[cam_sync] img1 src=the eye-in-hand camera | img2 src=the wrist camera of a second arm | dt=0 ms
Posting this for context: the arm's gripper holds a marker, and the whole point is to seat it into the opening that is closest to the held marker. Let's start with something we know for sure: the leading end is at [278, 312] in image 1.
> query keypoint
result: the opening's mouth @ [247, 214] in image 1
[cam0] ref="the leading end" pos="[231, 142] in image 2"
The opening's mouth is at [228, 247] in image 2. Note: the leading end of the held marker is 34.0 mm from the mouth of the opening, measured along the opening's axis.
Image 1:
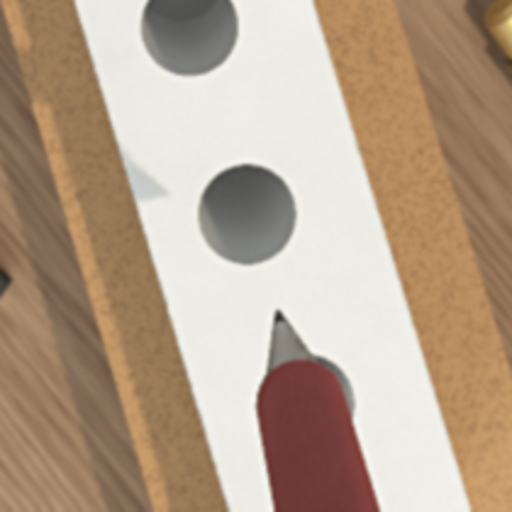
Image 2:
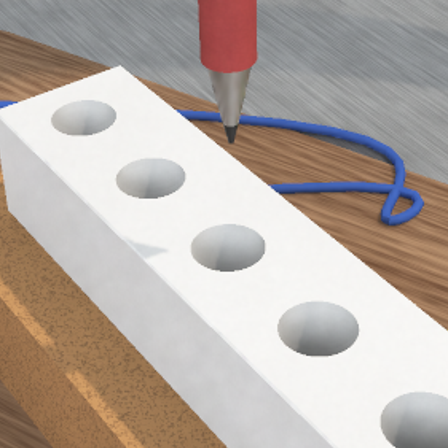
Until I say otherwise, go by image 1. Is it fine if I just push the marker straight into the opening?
Yes. It's lined up and straight, so push it straight in.
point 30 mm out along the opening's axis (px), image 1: [266, 296]
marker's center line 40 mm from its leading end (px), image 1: [318, 479]
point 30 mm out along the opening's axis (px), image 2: [225, 155]
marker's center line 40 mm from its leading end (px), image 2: [227, 1]
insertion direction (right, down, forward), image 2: [0.02, 0.82, 0.57]
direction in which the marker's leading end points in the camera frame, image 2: [0.02, 0.82, 0.56]
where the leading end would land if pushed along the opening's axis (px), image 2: [234, 247]
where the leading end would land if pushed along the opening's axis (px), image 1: [254, 217]
